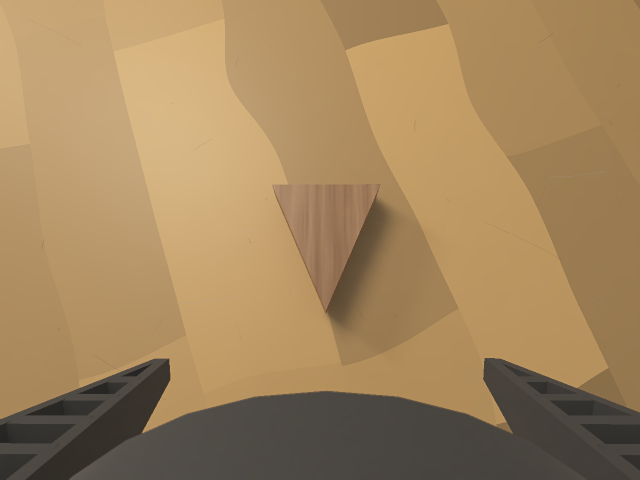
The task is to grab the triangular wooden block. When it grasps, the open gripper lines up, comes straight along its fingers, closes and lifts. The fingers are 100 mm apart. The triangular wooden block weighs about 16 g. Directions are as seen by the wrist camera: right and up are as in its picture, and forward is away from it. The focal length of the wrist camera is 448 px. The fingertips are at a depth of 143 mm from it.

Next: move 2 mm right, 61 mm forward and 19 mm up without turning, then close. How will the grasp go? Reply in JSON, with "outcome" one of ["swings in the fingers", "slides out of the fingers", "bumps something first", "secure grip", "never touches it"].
{"outcome": "secure grip"}

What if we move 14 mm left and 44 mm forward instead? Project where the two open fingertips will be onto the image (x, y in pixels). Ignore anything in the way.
[171, 338] and [410, 338]

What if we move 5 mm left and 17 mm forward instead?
[171, 355] and [452, 355]

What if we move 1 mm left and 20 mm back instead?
[142, 389] and [506, 389]

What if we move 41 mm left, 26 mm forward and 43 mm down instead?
[85, 461] and [350, 462]
